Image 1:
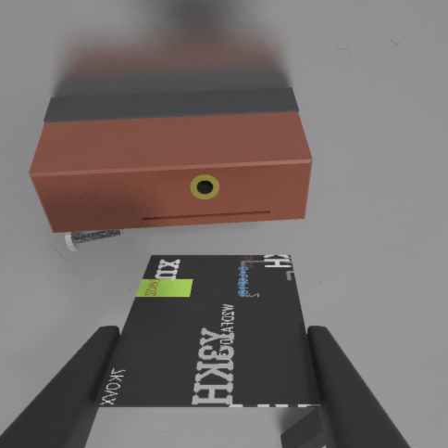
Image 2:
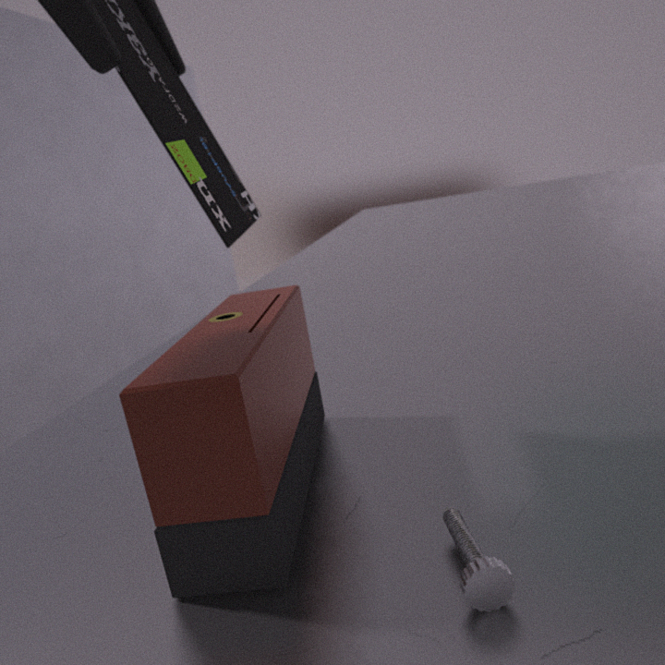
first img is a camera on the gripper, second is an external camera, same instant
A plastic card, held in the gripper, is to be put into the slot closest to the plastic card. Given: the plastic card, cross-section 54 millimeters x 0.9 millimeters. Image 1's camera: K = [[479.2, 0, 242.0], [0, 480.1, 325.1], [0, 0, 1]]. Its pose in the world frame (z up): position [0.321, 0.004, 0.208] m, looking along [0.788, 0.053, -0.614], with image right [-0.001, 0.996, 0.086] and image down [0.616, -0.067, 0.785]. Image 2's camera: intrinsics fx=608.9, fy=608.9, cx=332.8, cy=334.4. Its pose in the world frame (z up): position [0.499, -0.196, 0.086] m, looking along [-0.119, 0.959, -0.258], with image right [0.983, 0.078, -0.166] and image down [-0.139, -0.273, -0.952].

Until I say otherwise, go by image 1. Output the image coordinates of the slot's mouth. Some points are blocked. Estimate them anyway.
(206, 215)
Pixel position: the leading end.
(221, 256)
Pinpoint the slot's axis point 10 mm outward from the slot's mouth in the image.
(207, 231)
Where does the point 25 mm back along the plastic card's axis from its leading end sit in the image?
(218, 286)
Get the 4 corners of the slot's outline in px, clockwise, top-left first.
(145, 217), (267, 210), (267, 213), (145, 220)
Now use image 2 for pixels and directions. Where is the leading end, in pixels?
(246, 230)
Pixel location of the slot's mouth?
(266, 311)
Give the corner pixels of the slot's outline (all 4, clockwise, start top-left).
(277, 295), (280, 294), (252, 331), (248, 332)
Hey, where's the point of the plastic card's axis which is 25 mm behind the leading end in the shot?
(205, 162)
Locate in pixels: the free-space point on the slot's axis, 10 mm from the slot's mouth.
(260, 282)
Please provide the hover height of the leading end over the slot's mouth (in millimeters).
27.4
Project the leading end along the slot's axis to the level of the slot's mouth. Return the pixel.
(262, 308)
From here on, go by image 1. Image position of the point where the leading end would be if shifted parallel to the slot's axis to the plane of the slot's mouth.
(217, 210)
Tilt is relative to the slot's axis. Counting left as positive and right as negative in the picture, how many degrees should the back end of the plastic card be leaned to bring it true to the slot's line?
-4°
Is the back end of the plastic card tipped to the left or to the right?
left
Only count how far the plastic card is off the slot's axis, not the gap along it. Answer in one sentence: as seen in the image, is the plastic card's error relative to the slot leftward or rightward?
Its error is rightward.
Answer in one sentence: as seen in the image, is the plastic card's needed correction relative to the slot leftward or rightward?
Its needed correction is leftward.
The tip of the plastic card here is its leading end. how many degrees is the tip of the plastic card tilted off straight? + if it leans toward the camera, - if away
-20°
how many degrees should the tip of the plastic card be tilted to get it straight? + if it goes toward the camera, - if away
+20°
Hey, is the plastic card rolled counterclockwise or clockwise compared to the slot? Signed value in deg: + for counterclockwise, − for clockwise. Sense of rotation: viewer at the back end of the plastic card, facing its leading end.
-1
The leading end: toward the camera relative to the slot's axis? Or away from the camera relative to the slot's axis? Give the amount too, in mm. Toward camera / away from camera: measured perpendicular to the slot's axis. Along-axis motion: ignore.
2.1 mm toward
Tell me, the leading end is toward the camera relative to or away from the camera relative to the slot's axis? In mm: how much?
2.1 mm toward
